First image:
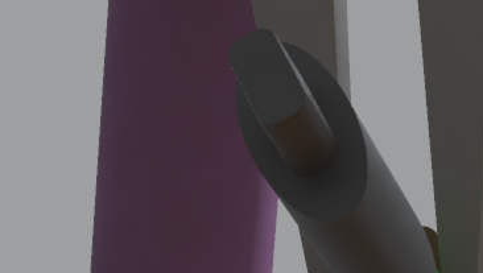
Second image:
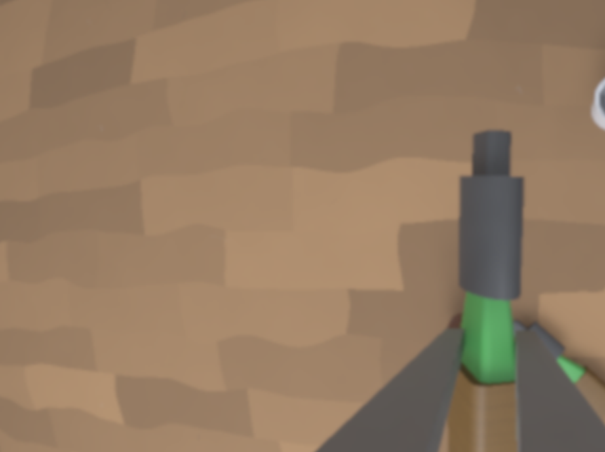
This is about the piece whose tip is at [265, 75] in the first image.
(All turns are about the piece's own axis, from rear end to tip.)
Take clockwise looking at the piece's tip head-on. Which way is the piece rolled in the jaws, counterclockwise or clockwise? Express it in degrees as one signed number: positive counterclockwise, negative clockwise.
+21
